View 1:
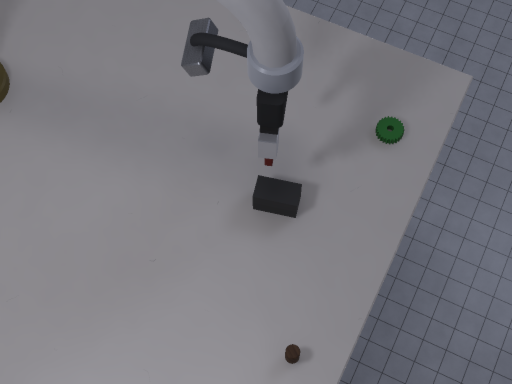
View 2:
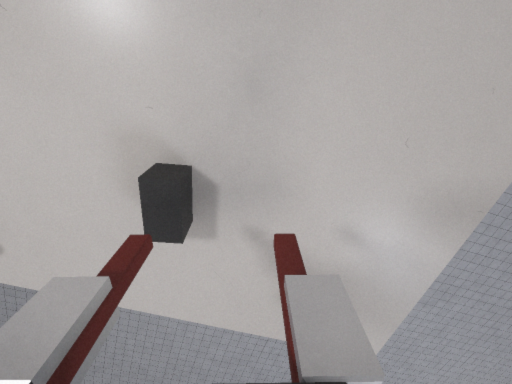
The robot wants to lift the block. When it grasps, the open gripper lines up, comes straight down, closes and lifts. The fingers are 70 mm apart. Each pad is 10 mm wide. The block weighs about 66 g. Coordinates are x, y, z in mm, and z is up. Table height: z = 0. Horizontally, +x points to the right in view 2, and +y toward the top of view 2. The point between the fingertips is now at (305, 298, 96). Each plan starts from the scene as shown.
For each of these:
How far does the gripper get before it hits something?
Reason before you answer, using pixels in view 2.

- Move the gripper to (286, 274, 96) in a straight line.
Path of the gripper's tip: (213, 240) to (185, 271)
Height above the table: 96 mm to 96 mm
Nothing is in the way.
Answer: All the way

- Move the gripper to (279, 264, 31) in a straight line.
Path of the gripper's tip: (213, 240) to (196, 229)
Height above the table: 96 mm to 31 mm
After 68 mm, a finger hits the block at (155, 234).
Answer: About 68 mm

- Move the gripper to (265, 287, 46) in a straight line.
Path of the gripper's tip: (213, 240) to (173, 215)
Height above the table: 96 mm to 46 mm
Nothing is in the way.
Answer: All the way
